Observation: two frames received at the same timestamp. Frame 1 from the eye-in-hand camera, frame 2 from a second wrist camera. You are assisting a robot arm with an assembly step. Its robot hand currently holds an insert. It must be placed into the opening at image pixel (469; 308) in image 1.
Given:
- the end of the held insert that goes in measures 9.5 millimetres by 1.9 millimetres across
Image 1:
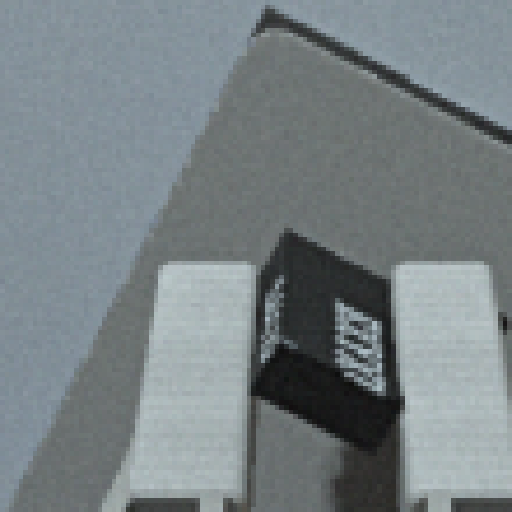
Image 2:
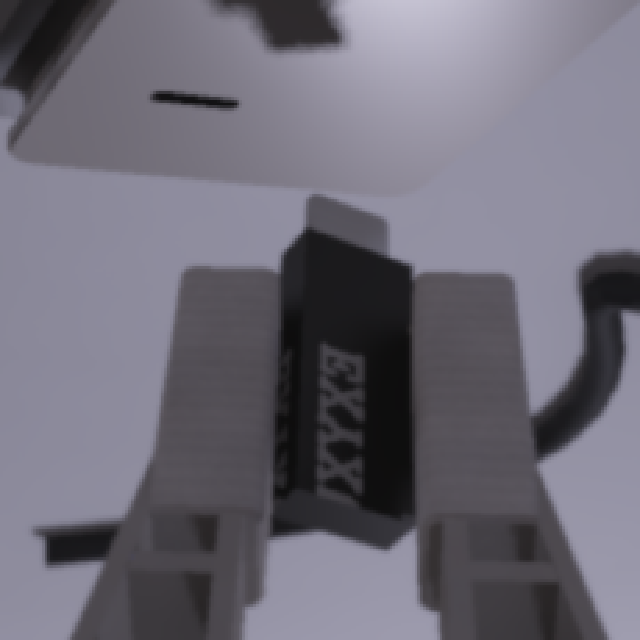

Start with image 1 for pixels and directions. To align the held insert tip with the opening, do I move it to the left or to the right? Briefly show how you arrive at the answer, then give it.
Tip at (326, 255), opening at (469, 308)
Gap along the axis ≈ 11.5 mm
Pushed straight in, it lands at (342, 247)
Its miss has a component of 126.5 px to the left
Scale that way ≈ 9.03 px/mm
Offset = 126.5 / 9.03 = 14.0 mm
Answer: right
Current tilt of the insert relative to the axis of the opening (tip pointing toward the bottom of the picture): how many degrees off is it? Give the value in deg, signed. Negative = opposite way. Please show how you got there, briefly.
Tip at (326, 255)
30 mm back along its center line: (326, 375)
If it were straight, that would be at (270, 282)
The difference has a component of 93.5 px toward the bottom of the picture
At about 11.75 px/mm, that's 93.5 / 11.75 = 8.0 mm
Its back end leans asin(8.0 / 30) = 15° that way, so its tip points toward the top of the picture
Answer: -15
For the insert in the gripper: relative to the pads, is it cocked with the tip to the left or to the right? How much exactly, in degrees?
0 degrees
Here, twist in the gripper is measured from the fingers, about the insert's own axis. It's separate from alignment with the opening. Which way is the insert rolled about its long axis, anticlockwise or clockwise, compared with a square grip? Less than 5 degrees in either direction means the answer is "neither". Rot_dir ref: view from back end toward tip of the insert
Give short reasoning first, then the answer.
Across its tip, its midline runs from (288, 236) to (363, 275)
Square in the fingers, that would run from (283, 255) to (368, 255)
So it's rolled about 29° clockwise
Answer: clockwise
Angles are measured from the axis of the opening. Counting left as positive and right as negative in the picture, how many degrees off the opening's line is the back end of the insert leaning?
-9°
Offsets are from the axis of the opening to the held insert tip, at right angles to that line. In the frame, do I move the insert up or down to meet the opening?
down
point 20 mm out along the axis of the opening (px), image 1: (454, 330)
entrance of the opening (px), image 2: (195, 100)
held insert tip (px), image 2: (347, 210)
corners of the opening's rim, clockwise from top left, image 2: (155, 90), (243, 100), (233, 110), (147, 100)
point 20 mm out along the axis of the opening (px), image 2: (216, 283)
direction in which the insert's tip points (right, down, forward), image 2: [0.04, -0.70, 0.71]
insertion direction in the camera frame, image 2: [-0.12, -0.86, 0.50]
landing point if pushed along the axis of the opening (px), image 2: (331, 112)
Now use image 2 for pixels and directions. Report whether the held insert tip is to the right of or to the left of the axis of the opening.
right
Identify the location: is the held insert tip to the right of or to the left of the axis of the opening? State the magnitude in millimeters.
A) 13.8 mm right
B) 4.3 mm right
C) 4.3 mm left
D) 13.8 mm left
A
